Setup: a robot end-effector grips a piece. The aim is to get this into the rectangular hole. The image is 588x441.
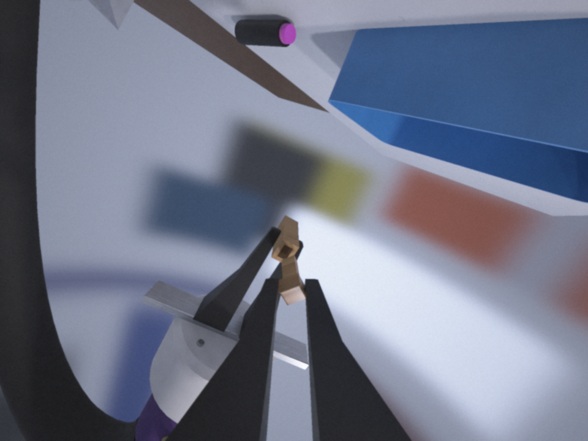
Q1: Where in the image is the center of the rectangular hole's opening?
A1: (285,252)
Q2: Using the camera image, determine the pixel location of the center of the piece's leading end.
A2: (289,260)
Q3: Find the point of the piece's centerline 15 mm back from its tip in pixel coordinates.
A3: (291,277)
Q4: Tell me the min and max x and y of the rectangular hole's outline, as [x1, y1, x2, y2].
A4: [276, 244, 293, 260]
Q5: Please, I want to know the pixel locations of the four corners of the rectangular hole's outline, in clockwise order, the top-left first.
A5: (284,244), (293,248), (285,260), (276,256)
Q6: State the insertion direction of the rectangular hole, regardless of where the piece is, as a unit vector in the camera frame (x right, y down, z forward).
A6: [0.00, -0.38, 0.93]
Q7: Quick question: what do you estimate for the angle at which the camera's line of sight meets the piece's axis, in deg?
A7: 38
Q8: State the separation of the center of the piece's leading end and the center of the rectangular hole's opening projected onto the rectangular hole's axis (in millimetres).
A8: 3.8
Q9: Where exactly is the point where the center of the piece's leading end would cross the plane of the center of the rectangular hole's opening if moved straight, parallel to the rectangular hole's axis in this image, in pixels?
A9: (289,257)
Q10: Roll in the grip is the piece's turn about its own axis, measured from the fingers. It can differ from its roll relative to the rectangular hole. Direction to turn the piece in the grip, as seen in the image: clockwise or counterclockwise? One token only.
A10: clockwise
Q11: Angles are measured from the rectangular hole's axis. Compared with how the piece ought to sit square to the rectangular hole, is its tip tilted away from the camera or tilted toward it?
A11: Toward it
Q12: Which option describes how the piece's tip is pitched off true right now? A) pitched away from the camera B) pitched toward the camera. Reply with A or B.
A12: B
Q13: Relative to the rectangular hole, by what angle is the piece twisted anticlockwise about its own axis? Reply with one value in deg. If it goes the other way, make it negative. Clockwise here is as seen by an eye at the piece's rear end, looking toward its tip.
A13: -37
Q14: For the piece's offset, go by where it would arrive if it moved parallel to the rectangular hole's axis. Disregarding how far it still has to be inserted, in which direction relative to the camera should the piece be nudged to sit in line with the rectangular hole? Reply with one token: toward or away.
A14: toward
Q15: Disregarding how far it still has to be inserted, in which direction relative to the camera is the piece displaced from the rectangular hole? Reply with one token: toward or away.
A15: away
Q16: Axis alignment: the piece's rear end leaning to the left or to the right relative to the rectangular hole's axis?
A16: Right
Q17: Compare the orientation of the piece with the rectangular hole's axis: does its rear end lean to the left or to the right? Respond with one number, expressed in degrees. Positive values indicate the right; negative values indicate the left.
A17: 6
